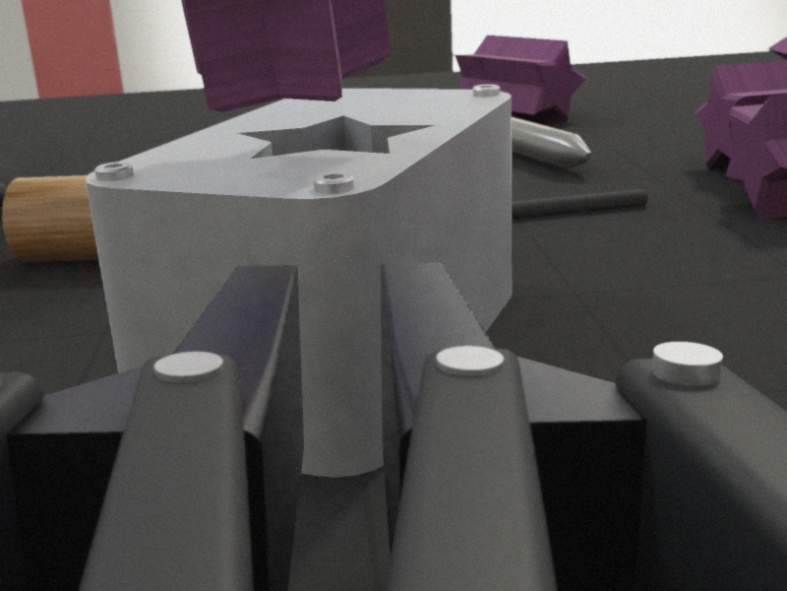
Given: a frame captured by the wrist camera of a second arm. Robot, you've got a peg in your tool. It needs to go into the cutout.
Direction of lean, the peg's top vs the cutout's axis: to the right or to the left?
left

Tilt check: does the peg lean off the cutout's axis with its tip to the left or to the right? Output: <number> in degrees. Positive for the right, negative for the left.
4

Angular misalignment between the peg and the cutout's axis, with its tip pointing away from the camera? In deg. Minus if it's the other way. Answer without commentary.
9

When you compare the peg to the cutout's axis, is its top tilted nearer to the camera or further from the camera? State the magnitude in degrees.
nearer, 9 deg

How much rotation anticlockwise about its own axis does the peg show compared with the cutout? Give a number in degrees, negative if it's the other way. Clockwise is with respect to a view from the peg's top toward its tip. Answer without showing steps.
0

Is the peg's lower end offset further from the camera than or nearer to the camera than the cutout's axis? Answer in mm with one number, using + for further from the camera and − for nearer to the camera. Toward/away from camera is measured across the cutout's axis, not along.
-8.4

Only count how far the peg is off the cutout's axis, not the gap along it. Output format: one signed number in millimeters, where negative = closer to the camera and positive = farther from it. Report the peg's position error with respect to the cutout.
-8.4
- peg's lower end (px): [289, 81]
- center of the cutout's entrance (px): [331, 136]
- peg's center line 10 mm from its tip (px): [277, 13]
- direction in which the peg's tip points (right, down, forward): [0.11, 0.86, 0.50]
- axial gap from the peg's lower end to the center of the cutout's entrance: 10.2 mm
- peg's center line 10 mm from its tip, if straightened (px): [283, 11]
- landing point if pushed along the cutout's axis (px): [295, 149]
